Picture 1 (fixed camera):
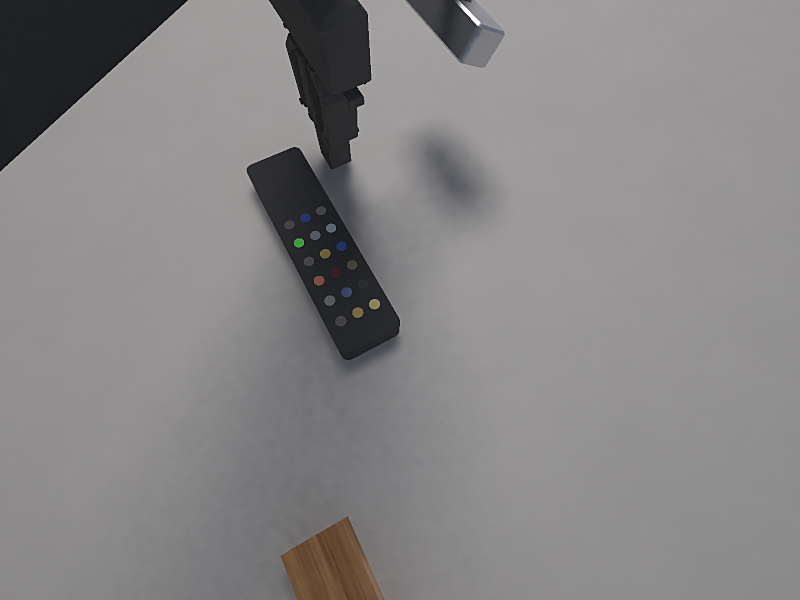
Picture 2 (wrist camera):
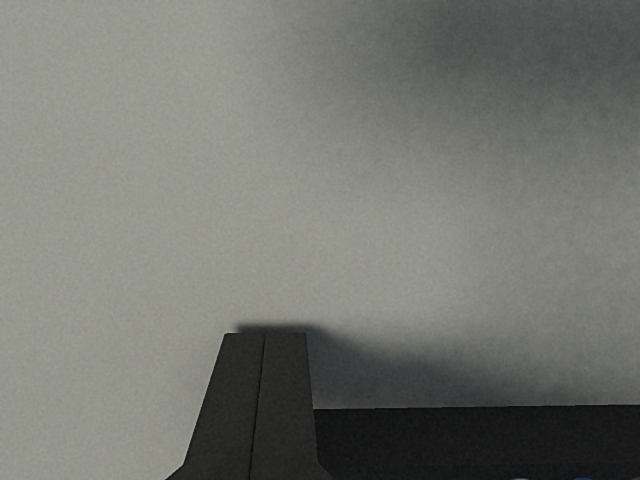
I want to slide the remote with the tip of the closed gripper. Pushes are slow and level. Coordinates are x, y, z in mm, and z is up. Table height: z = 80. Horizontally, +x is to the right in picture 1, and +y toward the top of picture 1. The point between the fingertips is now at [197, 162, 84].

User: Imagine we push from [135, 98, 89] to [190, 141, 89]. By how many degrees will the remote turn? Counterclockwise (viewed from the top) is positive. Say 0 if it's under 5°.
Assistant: -35
